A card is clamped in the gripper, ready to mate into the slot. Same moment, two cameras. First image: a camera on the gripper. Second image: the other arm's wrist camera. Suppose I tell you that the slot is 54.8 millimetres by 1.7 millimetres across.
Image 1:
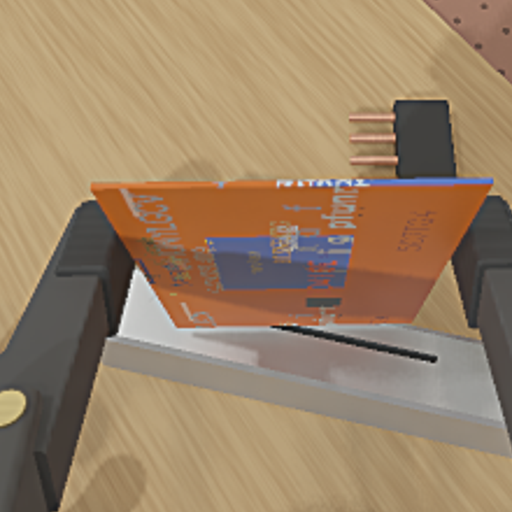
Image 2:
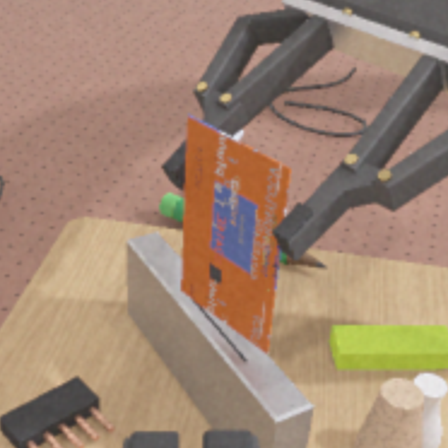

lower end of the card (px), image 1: (295, 323)
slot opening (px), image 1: (322, 334)
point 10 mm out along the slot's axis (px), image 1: (323, 325)
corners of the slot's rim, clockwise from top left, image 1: (213, 307), (434, 355), (433, 363), (211, 314)
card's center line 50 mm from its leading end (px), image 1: (294, 260)
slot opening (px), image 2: (213, 323)
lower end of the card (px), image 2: (222, 321)
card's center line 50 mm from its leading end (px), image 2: (230, 222)
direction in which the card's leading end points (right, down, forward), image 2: [-0.06, 0.82, 0.56]
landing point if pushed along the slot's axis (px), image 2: (221, 332)
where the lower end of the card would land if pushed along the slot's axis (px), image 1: (295, 329)
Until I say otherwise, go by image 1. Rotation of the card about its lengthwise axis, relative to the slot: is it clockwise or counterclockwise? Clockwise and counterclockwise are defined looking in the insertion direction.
counterclockwise
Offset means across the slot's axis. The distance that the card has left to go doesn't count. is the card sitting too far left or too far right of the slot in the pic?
too far left
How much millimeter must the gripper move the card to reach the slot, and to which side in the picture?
6.4 mm to the right
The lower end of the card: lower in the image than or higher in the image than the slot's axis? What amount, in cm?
higher, 0.10 cm
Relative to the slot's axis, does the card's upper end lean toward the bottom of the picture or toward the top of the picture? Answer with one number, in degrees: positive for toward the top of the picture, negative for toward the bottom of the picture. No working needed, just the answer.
0
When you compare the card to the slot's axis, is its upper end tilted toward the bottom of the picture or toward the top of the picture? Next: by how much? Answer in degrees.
0°
